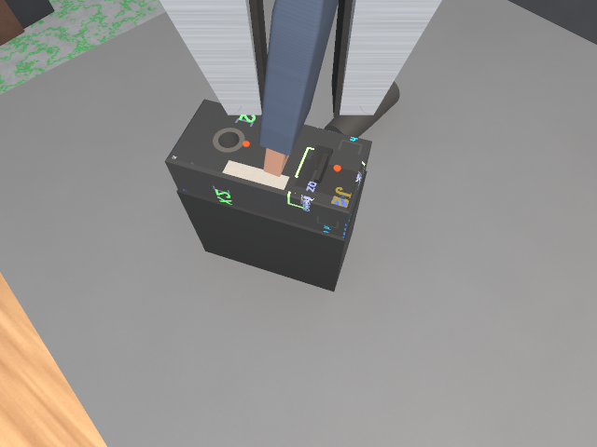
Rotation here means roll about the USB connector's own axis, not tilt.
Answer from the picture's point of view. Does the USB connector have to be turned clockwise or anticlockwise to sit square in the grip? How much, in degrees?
Anticlockwise, 19°

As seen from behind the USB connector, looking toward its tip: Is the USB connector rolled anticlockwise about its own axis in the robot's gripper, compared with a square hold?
No

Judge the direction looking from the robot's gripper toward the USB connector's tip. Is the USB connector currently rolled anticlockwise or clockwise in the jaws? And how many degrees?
Clockwise, 19°

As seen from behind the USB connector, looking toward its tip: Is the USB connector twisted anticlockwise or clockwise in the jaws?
Clockwise
